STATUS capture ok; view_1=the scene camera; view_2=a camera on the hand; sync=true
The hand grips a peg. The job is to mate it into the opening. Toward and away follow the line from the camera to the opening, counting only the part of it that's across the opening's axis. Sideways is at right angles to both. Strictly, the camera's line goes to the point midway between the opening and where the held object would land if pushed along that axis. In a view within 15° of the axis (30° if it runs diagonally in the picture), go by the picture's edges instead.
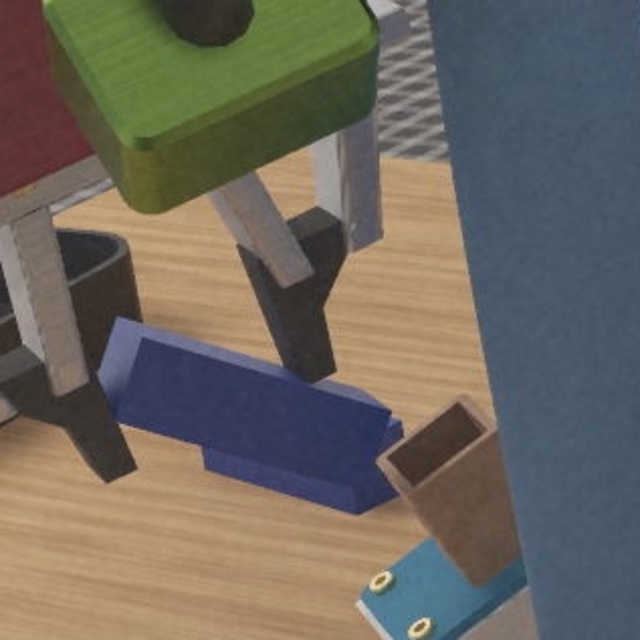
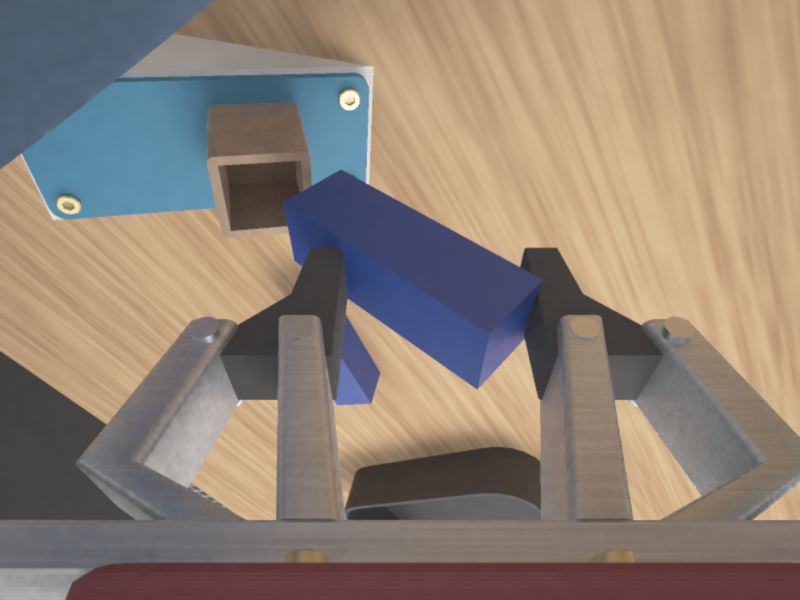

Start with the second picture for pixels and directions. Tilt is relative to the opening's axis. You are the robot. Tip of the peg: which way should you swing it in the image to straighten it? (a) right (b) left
a
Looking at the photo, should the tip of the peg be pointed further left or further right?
It should be pointed further right.
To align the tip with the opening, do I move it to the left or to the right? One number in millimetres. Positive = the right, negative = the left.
-11.1
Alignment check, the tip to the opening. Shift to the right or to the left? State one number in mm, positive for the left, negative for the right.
+11.1
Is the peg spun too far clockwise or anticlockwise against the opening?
anticlockwise
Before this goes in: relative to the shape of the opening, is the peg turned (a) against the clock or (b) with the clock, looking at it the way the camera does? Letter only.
a
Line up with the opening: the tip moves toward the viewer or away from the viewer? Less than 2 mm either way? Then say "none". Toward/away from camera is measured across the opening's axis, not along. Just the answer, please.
none
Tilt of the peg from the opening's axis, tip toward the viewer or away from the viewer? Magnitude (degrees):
0°
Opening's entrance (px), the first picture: [436, 443]
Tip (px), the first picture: [363, 440]
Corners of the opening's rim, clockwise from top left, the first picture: [385, 457], [458, 401], [488, 430], [413, 487]
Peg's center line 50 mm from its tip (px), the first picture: [124, 371]
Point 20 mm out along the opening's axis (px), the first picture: [380, 367]
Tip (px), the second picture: [317, 215]
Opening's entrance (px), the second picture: [264, 197]
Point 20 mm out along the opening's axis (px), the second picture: [270, 251]
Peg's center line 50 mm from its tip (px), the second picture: [501, 331]
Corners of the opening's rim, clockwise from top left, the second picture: [217, 165], [301, 160], [305, 224], [230, 231]
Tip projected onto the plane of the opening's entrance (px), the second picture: [311, 189]
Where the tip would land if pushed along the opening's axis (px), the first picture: [393, 480]
